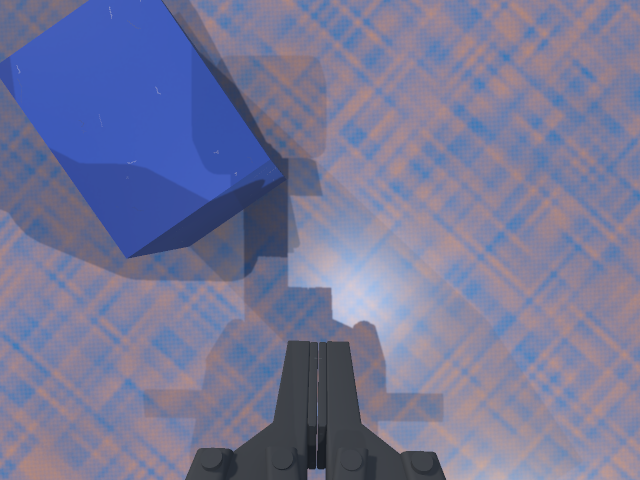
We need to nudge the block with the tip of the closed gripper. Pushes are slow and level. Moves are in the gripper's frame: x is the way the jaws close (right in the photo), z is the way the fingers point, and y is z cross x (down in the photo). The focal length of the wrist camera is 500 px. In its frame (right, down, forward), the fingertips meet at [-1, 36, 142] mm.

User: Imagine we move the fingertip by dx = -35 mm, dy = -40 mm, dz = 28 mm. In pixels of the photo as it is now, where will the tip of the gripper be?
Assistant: [197, 192]

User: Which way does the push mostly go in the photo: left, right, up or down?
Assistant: up

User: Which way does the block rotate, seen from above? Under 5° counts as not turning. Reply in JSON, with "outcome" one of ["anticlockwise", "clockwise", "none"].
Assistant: {"outcome": "none"}
